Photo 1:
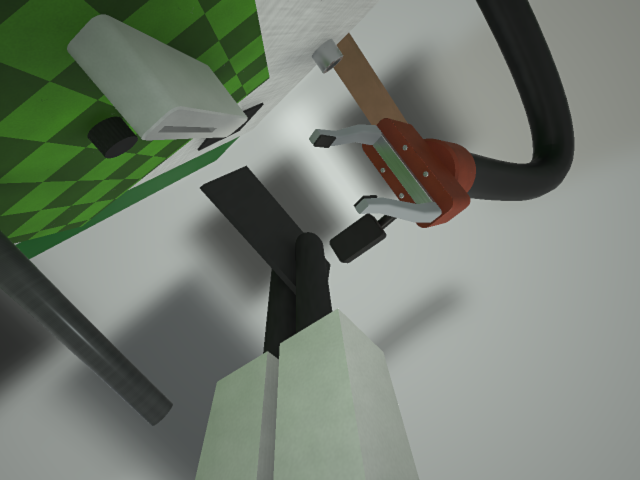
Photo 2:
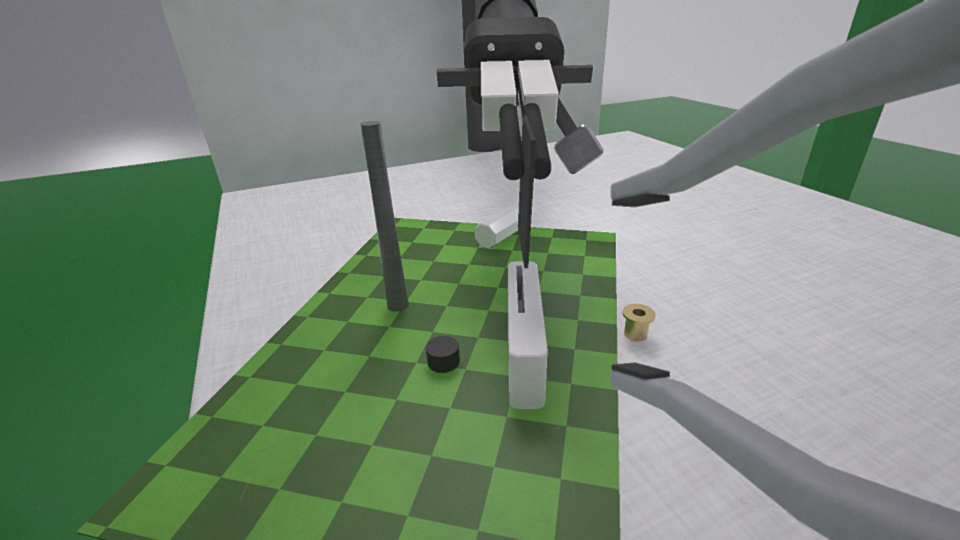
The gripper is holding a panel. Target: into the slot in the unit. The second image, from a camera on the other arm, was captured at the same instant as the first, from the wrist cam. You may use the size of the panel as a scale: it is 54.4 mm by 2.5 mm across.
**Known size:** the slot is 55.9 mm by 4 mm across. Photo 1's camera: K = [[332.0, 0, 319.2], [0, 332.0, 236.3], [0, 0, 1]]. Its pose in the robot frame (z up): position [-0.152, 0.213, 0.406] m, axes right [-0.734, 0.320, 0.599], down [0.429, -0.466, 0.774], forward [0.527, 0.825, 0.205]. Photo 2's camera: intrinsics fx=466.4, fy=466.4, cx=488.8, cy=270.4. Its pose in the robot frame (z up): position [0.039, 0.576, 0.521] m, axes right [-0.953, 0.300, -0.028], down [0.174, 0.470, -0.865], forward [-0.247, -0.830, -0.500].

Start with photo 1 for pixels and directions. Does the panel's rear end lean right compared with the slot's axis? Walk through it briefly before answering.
Leading end at [226, 174]
30 mm back along its center line: [270, 224]
If it were straight, that would be at [268, 226]
The difference has a component of 2.5 px right
At about 2.12 px/mm, that's 2.5 / 2.12 = 1.2 mm
Its rear end leans asin(1.2 / 30) = 2° that way, so its leading end points left
Final answer: Yes
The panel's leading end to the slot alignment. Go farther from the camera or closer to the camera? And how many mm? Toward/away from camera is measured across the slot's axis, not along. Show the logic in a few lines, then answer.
Photo 1: leading end at [226, 174], slot at [192, 129]
Photo 2: leading end at [522, 246], slot at [520, 287]
Let g be the gap along the axis, d the offset away from photo 1's camera, and s the offset to the right in photo 1
s ≈ -0.8 mm
In photo 1 it looks 23.1 mm out along the axis: 0.97 g + 0.25 d = 23.1
In photo 2 it looks 25.2 mm out along the axis: 0.85 g - 0.51 d - 0.16 s = 25.2
Solving: g = 25.5 mm, d = -6.6 mm
Final answer: 6.6 mm farther
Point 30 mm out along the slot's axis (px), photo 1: [235, 182]
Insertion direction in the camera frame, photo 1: [-0.60, -0.77, -0.20]
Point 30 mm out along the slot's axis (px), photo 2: [520, 244]
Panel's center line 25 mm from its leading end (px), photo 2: [524, 208]
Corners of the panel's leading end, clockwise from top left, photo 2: [517, 227], [521, 227], [528, 268], [524, 268]
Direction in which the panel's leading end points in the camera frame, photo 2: [-0.01, 0.86, 0.51]
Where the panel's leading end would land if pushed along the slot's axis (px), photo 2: [522, 281]
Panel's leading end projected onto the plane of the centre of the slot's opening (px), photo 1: [188, 127]
